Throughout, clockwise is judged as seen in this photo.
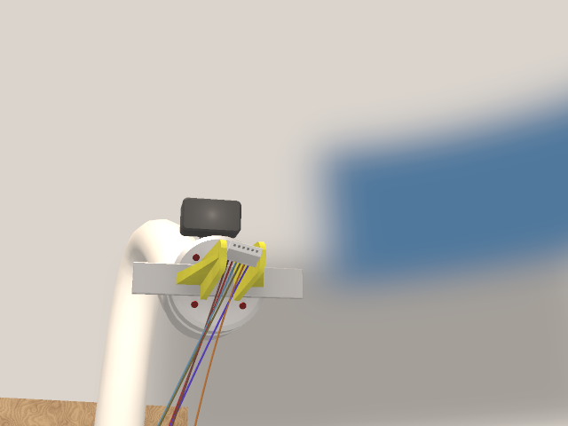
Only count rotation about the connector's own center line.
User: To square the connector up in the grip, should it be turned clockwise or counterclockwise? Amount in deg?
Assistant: Counterclockwise, 14°
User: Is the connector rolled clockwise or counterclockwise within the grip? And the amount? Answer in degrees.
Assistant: Clockwise, 14°
